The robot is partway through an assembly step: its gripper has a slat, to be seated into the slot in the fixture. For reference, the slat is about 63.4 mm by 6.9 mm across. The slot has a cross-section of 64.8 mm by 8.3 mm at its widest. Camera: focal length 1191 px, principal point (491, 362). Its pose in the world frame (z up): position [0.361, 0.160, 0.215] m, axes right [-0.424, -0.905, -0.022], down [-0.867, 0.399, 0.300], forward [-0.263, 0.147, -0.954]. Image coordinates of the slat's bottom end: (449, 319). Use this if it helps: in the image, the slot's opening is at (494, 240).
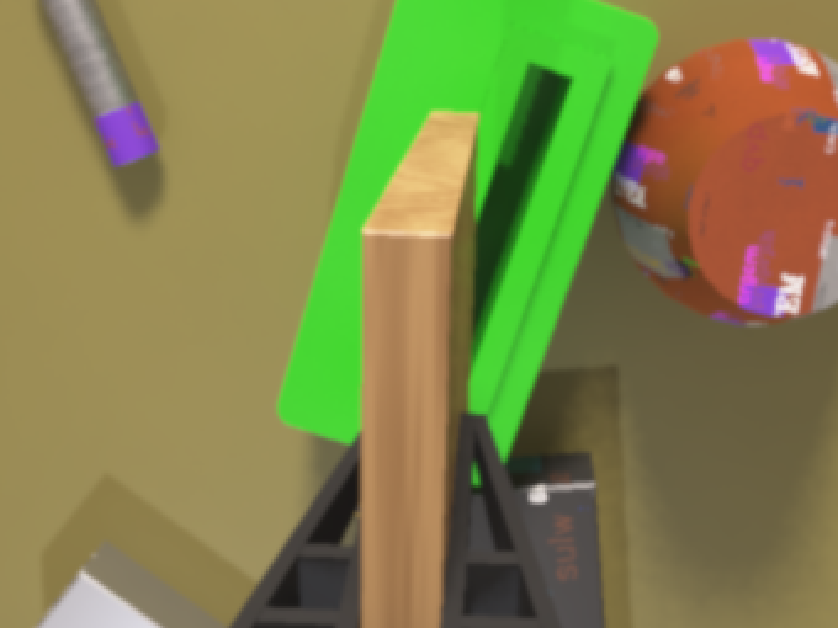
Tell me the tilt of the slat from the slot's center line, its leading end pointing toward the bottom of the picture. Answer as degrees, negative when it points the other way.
0

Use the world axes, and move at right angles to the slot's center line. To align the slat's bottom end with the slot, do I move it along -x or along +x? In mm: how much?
1.3 mm +x

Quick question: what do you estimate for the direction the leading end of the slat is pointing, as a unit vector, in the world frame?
[0.01, 0.01, -1.00]

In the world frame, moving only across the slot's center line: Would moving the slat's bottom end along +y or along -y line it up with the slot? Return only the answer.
-y

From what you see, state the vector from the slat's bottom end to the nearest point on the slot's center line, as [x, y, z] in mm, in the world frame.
[1.3, -7.3, 0.0]

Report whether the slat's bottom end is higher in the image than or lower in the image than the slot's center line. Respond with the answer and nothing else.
Lower

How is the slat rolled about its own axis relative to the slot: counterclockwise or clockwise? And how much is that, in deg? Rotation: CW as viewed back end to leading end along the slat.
16° counterclockwise

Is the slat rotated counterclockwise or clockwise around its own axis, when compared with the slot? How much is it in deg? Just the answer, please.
16° counterclockwise
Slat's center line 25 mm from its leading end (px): (441, 369)
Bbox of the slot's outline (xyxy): [420, 63, 573, 402]
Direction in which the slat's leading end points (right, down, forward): [0.01, -0.31, 0.95]
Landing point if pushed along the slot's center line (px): (461, 263)
